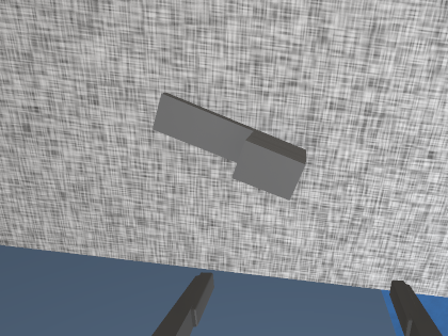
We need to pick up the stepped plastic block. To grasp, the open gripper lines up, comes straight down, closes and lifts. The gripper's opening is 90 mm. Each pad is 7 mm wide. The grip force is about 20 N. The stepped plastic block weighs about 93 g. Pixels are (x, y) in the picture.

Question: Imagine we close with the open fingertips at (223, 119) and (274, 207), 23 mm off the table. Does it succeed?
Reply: No.
